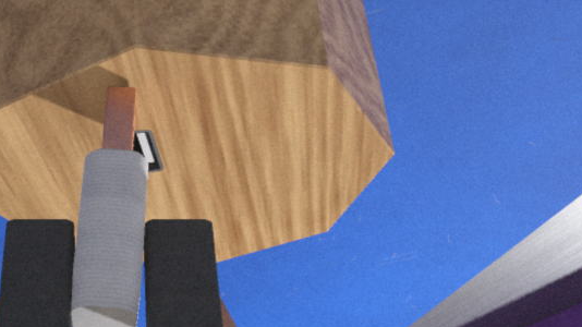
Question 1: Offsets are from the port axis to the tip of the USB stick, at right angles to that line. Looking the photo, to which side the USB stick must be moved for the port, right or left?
Right
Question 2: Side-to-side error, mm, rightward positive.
-3.1 mm
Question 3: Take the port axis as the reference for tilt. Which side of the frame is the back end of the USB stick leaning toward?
Left
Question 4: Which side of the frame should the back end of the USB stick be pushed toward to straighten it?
Right
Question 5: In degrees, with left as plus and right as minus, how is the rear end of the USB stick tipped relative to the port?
+4°
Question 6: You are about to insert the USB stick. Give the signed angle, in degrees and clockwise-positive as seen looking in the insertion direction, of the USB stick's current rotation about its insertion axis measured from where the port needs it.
+13°
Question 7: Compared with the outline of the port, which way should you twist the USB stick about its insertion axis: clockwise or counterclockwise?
Twist it counterclockwise.
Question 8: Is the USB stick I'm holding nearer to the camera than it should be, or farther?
It's nearer than it should be.
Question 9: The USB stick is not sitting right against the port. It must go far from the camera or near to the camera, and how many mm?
Far from the camera, by 14.0 mm.
